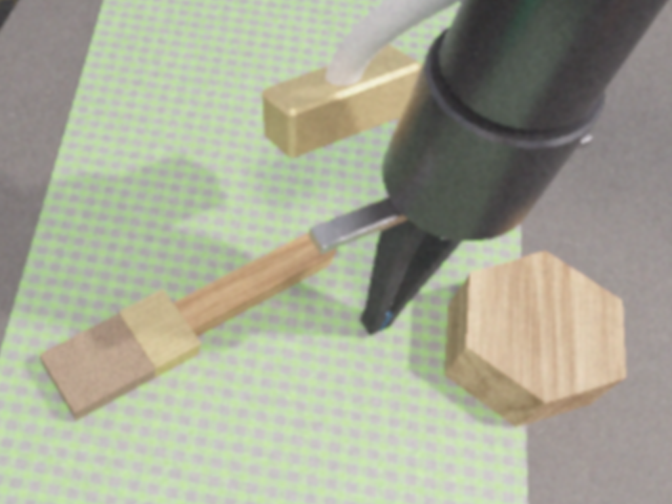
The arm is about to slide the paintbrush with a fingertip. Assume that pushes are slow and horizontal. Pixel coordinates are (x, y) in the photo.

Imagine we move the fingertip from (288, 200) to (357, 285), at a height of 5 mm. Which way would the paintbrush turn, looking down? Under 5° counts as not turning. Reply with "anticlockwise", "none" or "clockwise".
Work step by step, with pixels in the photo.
In the photo, it goes mostly down.
The center of mass is at (180, 322).
The push's line passes right of the center of mass.
Pushing down, right of the center of mass, turns it clockwise.
Answer: clockwise
